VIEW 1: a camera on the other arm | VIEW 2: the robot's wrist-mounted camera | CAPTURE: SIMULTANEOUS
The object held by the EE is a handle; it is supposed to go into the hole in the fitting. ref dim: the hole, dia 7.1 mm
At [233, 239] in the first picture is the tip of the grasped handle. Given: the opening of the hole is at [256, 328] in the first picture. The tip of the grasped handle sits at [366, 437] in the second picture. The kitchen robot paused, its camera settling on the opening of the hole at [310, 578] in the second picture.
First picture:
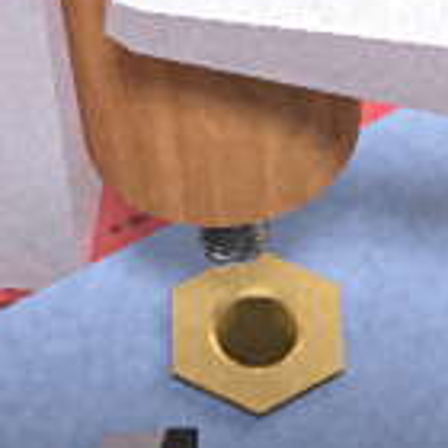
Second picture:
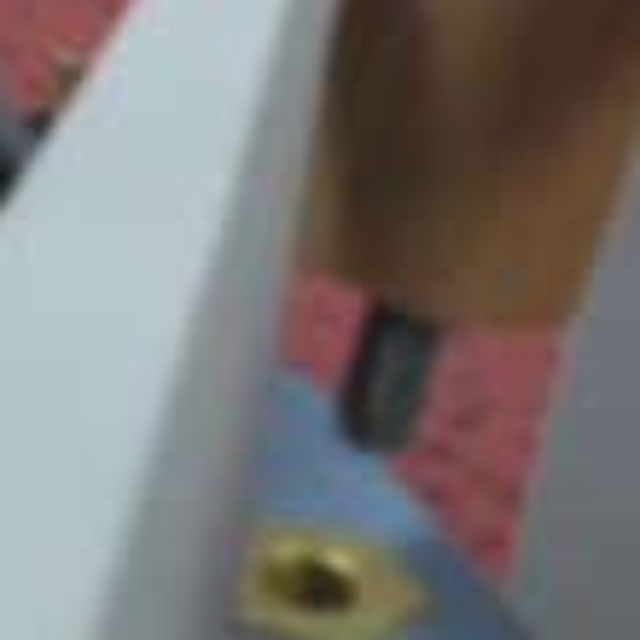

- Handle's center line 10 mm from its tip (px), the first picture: [225, 156]
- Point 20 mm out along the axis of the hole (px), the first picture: [255, 192]
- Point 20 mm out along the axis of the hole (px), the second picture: [362, 326]
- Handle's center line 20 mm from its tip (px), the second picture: [454, 174]
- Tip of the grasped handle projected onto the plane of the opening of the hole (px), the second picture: [338, 569]
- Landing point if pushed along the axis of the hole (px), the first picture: [235, 310]
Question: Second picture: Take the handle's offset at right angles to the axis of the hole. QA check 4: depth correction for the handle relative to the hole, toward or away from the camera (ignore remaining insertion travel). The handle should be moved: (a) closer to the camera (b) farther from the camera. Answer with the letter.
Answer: a
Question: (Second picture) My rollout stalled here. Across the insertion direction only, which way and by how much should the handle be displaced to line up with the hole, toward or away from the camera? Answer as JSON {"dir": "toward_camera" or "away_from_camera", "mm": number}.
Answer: {"dir": "toward_camera", "mm": 1.9}
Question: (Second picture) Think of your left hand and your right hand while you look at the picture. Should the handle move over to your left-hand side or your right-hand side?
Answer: It should move over to the left-hand side.
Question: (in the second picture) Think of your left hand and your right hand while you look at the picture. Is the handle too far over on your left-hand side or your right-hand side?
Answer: It's too far over on the right-hand side.
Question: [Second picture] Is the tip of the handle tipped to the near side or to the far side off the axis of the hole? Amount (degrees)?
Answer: 2.9° to the near side
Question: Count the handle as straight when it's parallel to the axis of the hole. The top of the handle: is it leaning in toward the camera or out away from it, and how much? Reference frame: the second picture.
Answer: Out away from the camera, 2.9 degrees
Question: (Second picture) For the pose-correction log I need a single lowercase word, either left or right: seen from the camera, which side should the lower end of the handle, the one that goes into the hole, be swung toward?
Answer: right
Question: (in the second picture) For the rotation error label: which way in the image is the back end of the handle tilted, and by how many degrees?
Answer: Right, 5.9°
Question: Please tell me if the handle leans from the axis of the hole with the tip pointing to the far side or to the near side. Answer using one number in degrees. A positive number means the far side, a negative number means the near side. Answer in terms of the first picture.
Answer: -6.0
